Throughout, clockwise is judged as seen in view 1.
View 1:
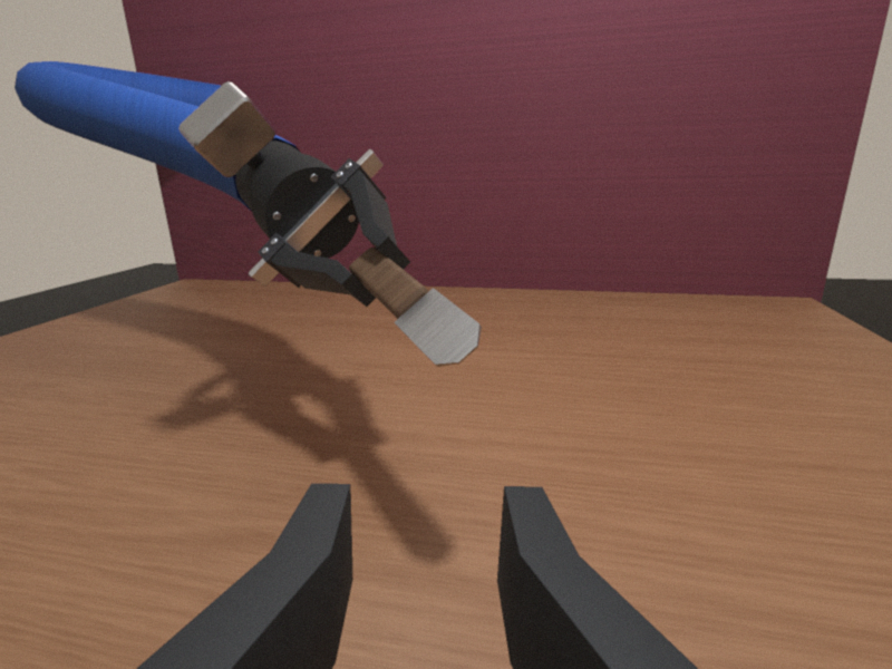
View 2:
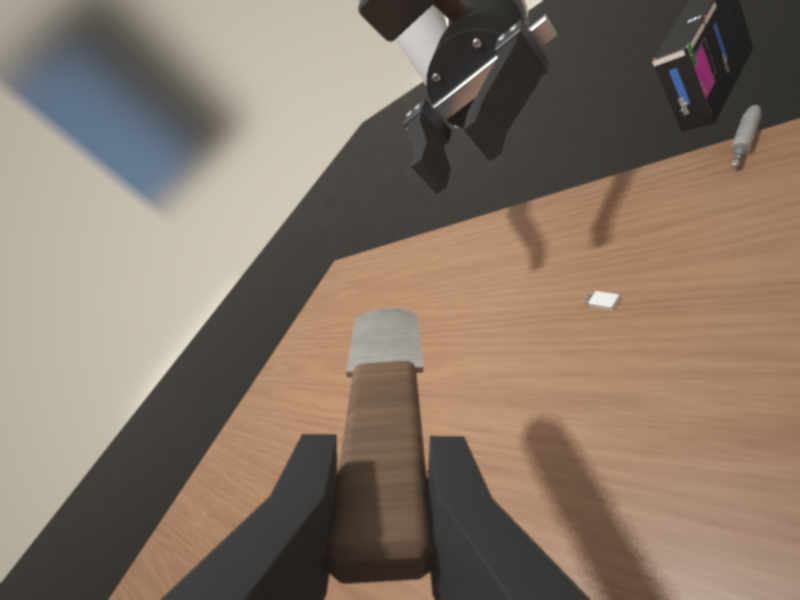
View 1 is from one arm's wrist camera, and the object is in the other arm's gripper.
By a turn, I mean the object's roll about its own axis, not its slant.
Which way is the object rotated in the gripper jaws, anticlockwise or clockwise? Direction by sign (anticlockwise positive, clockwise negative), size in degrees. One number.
-6
